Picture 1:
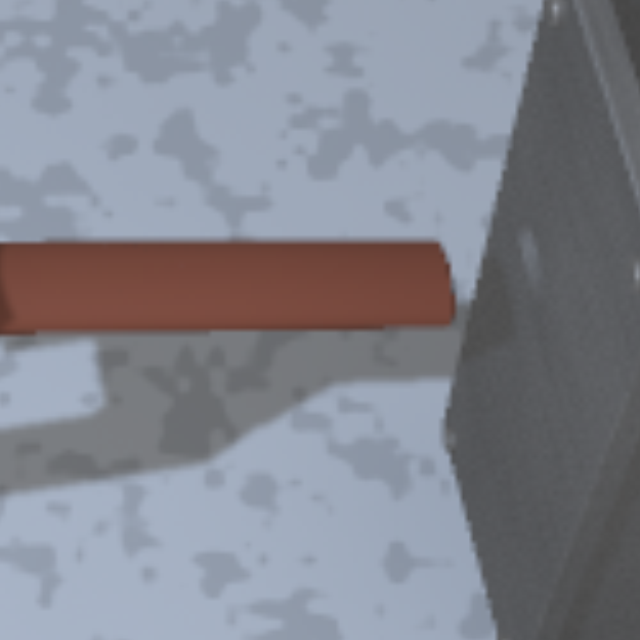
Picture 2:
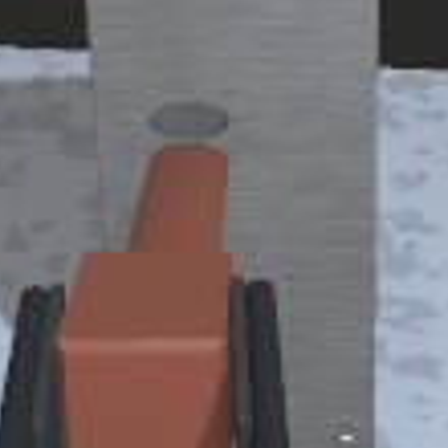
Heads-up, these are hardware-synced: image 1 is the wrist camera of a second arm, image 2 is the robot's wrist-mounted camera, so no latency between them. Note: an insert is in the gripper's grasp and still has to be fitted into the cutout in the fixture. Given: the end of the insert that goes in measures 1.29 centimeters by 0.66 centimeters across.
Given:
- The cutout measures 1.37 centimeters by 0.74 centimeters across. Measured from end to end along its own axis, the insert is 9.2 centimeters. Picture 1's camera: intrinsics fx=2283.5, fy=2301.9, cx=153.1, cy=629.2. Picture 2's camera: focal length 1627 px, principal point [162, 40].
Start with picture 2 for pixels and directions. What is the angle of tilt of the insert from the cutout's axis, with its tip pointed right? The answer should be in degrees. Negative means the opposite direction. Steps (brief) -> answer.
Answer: Tip at [189, 160]
50 mm back along its center line: [169, 275]
If it were straight, that would be at [190, 342]
The difference has a component of 20.9 px left
At about 7.58 px/mm, that's 20.9 / 7.58 = 2.8 mm
Its back end leans asin(2.8 / 50) = 3° that way, so its tip points right
Answer: 3
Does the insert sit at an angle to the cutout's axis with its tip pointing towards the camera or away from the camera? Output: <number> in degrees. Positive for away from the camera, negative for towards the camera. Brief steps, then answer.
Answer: Tip at [189, 160]
50 mm back along its center line: [169, 275]
If it were straight, that would be at [190, 342]
The difference has a component of 62.8 px towards the camera
At about 6.37 px/mm, that's 62.8 / 6.37 = 9.9 mm
Its back end leans asin(9.9 / 50) = 11° that way, so its tip points away from the camera
Answer: 11
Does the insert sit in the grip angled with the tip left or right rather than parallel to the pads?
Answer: Right
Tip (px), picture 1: [444, 283]
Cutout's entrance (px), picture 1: [532, 265]
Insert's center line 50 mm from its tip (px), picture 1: [69, 287]
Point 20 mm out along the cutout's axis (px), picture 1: [383, 289]
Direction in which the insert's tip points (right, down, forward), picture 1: [0.97, -0.04, 0.23]
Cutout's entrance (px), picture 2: [189, 121]
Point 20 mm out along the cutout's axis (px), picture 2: [189, 180]
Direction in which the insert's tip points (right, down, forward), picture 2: [0.07, -0.23, 0.97]
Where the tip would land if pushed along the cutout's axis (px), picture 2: [189, 126]
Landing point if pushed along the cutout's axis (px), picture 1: [531, 269]
